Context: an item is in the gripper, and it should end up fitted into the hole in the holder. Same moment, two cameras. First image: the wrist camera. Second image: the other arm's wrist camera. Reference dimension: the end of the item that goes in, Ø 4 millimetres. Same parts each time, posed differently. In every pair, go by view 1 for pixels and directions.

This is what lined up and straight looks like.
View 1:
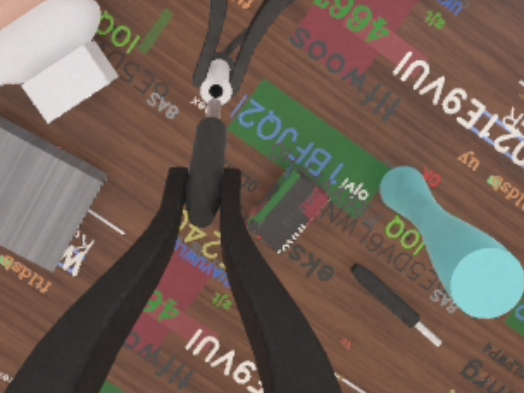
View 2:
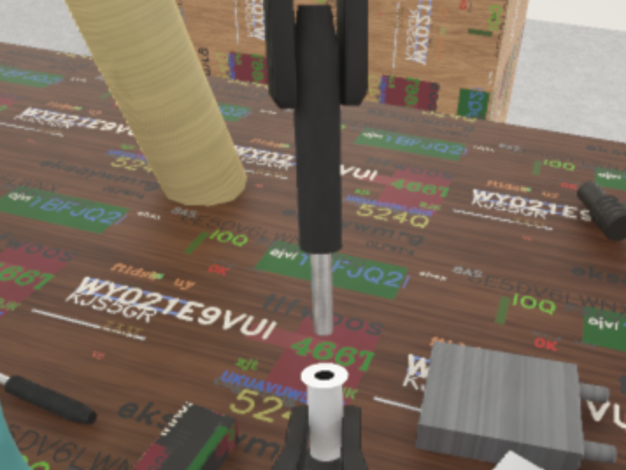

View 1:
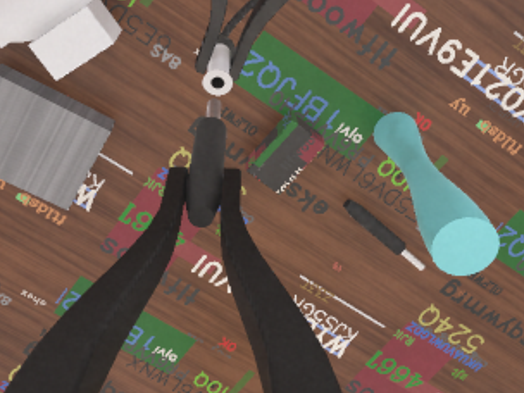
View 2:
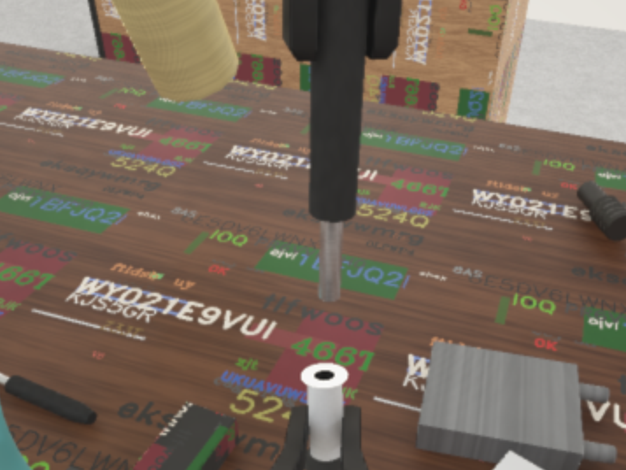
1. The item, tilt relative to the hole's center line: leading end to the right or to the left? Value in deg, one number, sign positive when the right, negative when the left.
+1

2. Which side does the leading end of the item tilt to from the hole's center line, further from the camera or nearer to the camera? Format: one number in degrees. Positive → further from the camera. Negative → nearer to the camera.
+11

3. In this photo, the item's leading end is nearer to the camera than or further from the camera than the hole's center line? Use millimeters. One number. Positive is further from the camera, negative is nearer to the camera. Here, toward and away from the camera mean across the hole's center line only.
-5.1
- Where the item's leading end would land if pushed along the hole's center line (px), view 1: [217, 68]

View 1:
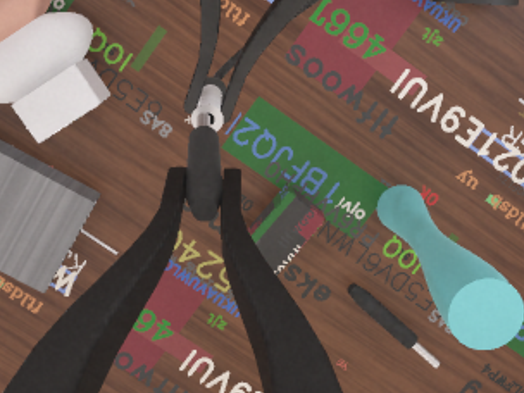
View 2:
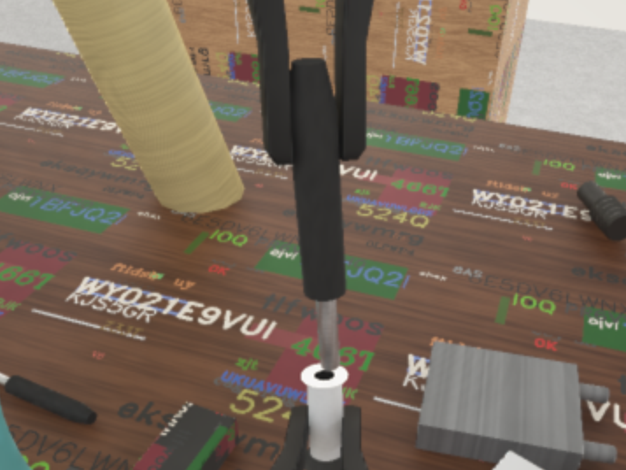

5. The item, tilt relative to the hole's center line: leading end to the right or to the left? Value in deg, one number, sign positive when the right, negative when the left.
-3

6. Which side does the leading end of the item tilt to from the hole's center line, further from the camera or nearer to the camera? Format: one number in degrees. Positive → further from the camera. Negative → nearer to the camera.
+6

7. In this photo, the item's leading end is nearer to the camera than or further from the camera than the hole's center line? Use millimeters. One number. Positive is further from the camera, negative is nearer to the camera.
-1.3
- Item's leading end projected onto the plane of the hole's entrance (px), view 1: [204, 114]
